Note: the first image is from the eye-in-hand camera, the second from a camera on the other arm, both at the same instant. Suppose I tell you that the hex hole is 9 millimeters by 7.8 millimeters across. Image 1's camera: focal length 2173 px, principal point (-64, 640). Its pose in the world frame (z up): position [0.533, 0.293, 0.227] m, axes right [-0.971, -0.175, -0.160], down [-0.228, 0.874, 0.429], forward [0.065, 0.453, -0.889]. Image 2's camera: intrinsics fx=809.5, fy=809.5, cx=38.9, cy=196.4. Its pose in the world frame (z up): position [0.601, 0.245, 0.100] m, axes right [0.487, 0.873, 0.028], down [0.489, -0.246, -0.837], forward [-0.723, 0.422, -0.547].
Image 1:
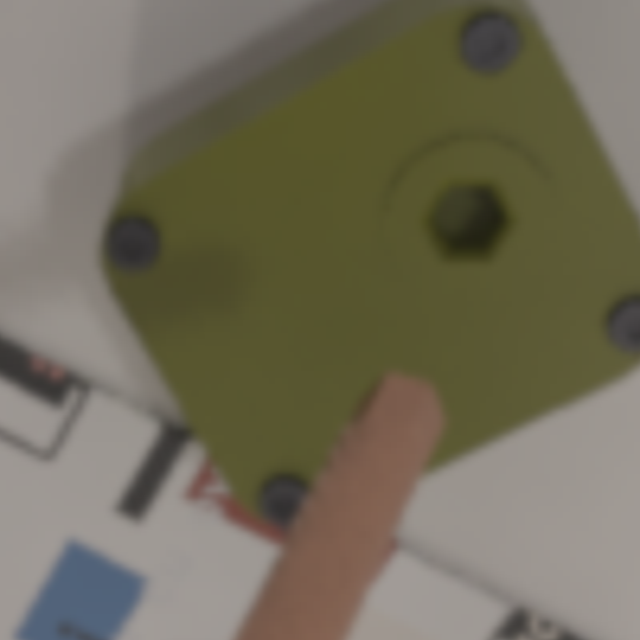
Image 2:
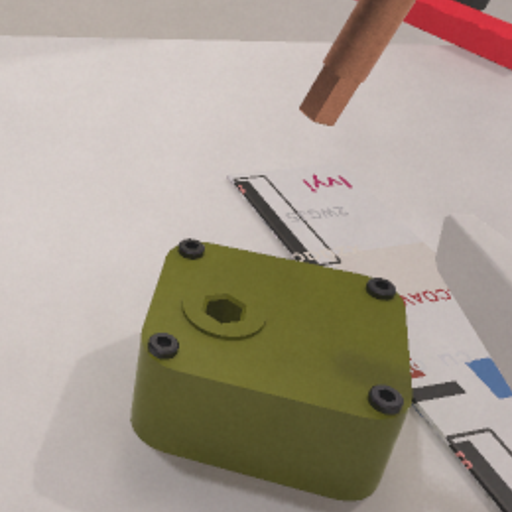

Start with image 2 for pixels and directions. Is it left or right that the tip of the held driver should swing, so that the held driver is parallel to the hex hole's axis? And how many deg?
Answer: right, 16 deg

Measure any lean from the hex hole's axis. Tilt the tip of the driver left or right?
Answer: Right

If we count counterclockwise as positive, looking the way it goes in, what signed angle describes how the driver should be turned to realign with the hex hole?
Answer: 9°

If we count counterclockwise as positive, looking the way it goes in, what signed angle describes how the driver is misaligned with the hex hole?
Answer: -9°

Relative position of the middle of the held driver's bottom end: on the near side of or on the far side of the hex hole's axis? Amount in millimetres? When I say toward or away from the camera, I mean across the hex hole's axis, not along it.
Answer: near side, 0.1 mm

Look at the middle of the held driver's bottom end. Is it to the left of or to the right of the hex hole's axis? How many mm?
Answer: right, 9.6 mm

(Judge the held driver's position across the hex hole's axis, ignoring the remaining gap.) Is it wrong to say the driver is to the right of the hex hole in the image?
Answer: No

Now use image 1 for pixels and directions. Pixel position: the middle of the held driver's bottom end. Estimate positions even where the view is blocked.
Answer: (403, 408)

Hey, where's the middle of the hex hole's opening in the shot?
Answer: (468, 221)

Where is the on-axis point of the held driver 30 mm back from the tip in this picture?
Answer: (322, 573)

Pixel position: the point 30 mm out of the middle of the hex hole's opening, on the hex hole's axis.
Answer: (485, 298)

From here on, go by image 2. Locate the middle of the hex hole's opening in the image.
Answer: (224, 308)

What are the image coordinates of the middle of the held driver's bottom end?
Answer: (316, 115)

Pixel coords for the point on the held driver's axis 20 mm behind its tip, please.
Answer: (374, 21)

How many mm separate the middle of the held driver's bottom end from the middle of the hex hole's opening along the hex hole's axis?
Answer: 50.6 mm

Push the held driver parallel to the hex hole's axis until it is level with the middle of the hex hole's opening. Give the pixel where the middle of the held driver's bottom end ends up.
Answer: (267, 318)

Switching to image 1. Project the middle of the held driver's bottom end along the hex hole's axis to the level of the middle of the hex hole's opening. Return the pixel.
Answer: (389, 259)

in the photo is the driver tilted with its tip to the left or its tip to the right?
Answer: right

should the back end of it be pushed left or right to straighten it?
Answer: right
